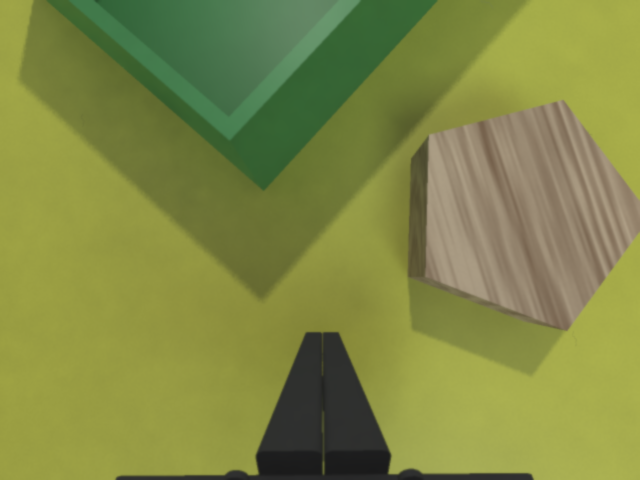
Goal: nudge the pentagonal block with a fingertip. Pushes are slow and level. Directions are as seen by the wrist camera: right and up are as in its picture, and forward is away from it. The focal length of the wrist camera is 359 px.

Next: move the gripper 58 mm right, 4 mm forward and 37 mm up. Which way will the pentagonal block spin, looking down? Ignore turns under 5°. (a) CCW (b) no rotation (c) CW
b

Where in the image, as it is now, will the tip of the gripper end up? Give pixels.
(489, 225)

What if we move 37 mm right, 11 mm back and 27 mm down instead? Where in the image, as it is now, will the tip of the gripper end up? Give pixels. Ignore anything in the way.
(442, 433)
